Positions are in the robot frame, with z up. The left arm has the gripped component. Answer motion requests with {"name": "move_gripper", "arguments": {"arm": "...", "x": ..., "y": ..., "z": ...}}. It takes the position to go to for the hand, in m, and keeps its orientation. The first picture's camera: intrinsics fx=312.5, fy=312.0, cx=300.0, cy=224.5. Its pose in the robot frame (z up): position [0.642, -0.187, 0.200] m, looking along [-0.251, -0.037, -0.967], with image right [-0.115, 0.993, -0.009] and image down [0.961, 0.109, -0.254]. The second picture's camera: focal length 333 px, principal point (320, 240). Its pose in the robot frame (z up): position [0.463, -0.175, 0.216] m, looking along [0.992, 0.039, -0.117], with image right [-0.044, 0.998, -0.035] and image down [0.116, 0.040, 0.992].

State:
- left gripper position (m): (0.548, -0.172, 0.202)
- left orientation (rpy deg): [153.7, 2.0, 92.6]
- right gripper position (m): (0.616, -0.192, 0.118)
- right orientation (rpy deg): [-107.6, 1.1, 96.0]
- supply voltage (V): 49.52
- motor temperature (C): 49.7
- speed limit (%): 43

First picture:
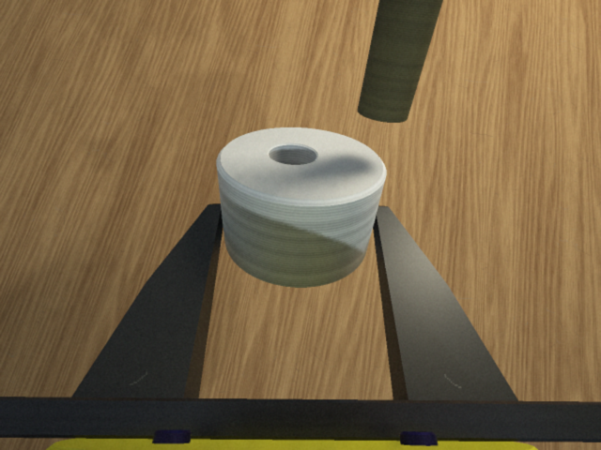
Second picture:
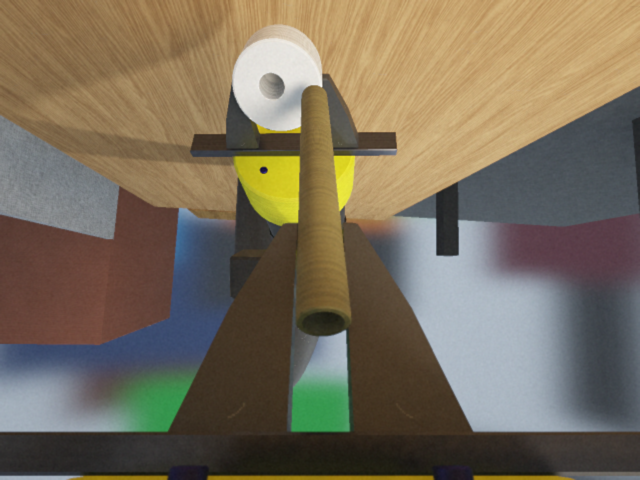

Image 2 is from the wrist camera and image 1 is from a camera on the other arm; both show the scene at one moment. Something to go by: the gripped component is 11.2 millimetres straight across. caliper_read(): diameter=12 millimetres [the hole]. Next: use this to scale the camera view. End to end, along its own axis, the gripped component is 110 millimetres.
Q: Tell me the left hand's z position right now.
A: 0.202 m
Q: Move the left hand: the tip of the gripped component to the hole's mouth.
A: {"name": "move_gripper", "arguments": {"arm": "left", "x": 0.555, "y": -0.192, "z": 0.193}}
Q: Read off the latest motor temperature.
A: 49.7 C
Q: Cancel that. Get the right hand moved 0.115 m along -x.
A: {"name": "move_gripper", "arguments": {"arm": "right", "x": 0.501, "y": -0.192, "z": 0.118}}
